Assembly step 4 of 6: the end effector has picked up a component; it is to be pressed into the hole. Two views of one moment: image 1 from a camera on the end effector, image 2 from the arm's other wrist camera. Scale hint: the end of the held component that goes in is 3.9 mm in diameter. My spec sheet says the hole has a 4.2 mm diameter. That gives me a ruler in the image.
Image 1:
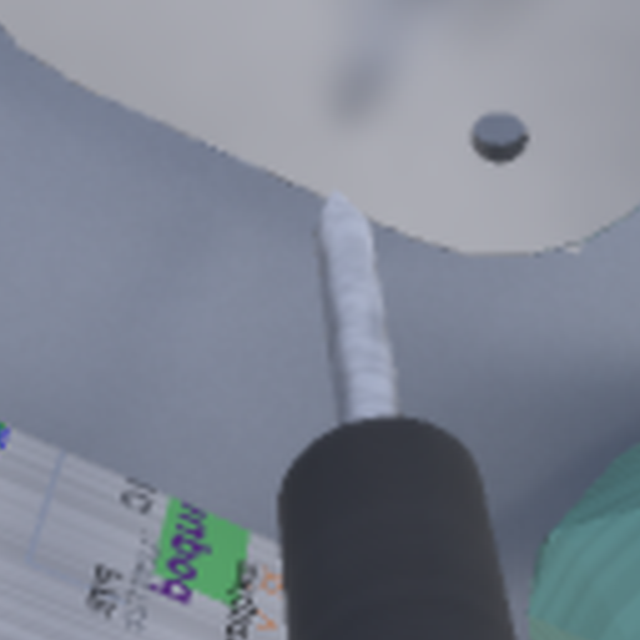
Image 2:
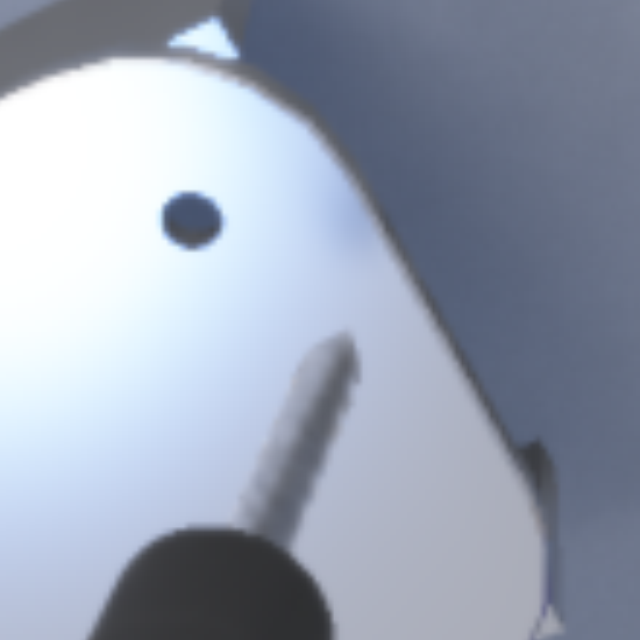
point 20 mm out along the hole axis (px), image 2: [153, 372]

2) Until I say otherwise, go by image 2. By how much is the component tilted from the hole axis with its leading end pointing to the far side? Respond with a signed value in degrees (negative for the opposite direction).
3

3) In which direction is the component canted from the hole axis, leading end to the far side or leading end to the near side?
far side
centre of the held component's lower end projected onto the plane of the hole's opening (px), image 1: [342, 158]
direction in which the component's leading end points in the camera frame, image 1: [-0.25, -0.45, 0.86]
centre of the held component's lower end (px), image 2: [347, 332]
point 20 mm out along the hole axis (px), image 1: [496, 277]
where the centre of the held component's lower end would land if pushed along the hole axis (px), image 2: [351, 293]
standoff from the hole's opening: 5.4 mm
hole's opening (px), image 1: [499, 137]
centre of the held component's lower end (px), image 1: [336, 193]
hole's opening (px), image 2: [191, 220]
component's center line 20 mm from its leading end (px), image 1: [358, 343]
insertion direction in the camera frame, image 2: [0.09, -0.40, 0.91]

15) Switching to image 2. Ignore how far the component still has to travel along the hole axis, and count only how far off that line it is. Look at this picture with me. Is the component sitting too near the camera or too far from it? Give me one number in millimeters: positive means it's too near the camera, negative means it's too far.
-3.2 mm

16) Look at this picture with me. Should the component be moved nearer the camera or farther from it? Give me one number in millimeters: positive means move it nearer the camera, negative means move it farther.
+3.2 mm
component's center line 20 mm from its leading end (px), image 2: [286, 475]
